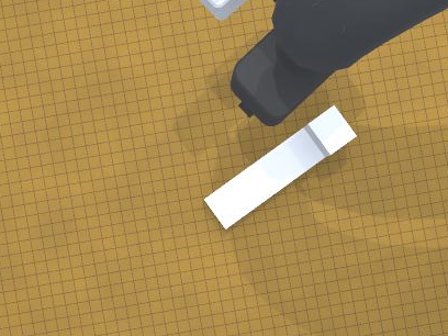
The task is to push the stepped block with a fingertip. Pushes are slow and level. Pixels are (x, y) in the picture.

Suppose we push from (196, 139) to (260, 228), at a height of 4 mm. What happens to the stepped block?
It slides, and turns counterclockwise by about 40° (seen from above).
